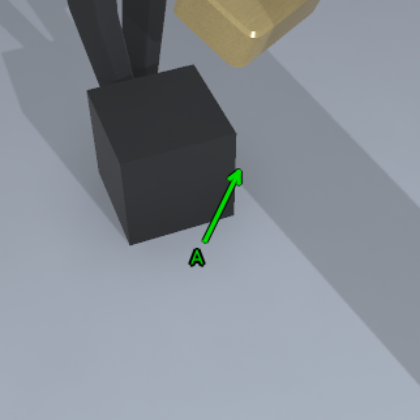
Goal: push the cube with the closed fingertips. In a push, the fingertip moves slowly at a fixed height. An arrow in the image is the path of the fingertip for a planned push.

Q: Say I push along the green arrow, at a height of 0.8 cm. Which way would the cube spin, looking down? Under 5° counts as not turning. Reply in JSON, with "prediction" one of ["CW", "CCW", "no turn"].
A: {"prediction": "CCW"}

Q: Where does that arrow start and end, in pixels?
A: From [205, 241] to [238, 171]
